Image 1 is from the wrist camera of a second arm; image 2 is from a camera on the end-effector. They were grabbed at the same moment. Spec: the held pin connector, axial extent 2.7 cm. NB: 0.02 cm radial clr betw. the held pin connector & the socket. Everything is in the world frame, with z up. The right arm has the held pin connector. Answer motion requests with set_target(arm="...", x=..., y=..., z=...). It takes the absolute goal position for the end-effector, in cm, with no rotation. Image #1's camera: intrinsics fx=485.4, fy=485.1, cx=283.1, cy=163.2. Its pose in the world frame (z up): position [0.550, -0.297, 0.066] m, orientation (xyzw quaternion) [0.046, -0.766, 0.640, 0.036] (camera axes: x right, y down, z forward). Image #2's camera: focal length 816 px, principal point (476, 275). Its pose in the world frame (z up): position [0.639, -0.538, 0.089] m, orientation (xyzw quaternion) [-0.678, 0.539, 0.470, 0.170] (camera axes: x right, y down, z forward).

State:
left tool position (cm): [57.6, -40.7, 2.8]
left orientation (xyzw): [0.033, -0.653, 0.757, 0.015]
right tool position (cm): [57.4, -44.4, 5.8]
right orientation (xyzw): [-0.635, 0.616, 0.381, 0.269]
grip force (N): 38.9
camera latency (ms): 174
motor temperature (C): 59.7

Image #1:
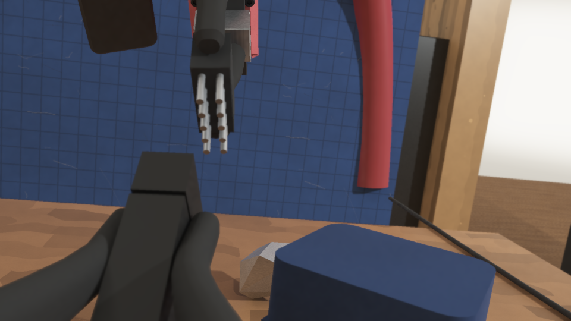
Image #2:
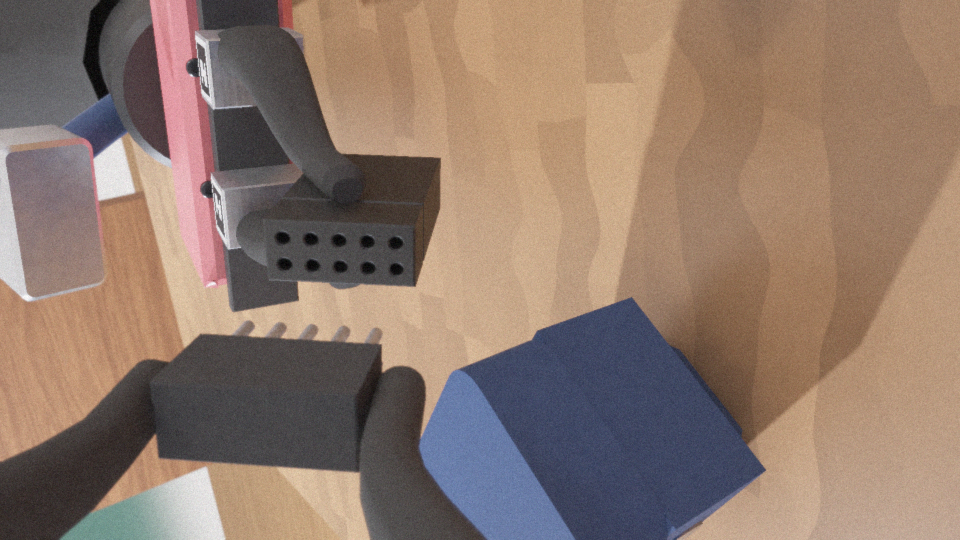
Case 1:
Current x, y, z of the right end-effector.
[57.4, -44.4, 5.8]
